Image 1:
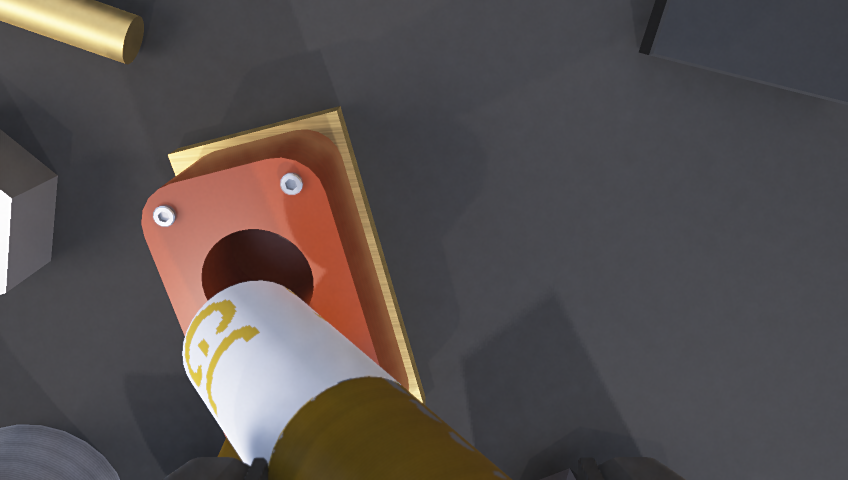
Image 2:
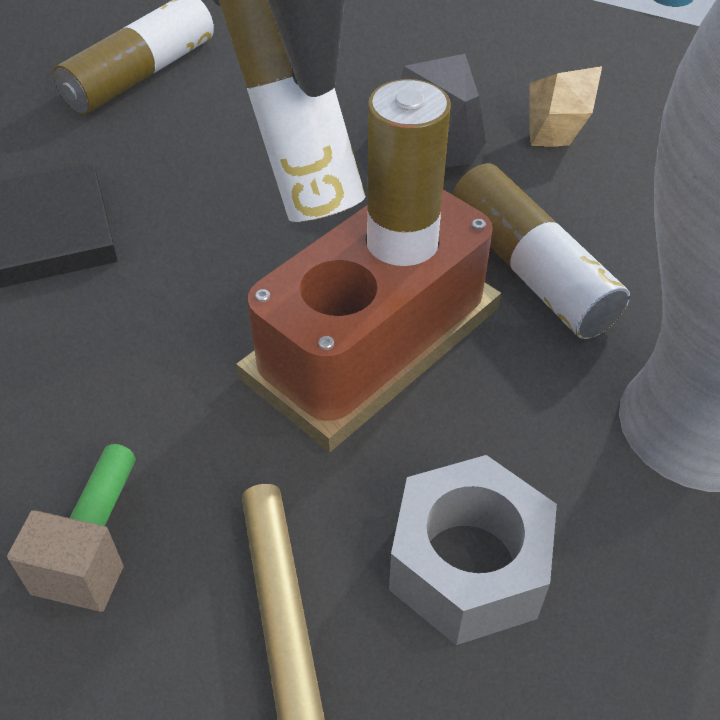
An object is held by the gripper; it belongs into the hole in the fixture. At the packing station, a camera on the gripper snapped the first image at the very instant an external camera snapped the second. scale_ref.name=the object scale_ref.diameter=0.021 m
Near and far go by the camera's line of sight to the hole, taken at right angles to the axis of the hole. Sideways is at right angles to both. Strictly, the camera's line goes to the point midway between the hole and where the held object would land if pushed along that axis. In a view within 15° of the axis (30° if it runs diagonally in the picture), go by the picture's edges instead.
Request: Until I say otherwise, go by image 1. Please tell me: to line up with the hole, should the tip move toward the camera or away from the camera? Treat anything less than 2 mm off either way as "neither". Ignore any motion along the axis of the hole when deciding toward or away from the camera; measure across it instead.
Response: away

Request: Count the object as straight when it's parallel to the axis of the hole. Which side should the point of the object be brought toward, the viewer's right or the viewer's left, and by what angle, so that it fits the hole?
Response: The viewer's right, 29°

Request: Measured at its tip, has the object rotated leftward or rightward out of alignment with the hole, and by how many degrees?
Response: Leftward, 29°
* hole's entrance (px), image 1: [257, 282]
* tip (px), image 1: [248, 341]
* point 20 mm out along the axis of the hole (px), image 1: [231, 327]
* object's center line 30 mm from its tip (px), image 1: [331, 435]
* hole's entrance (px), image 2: [338, 287]
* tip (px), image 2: [327, 208]
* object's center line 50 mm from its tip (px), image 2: [267, 13]
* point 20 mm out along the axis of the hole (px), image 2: [337, 234]
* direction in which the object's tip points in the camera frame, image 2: [0.28, 0.90, 0.35]
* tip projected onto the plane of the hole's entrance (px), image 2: [329, 278]
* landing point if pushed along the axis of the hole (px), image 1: [279, 280]
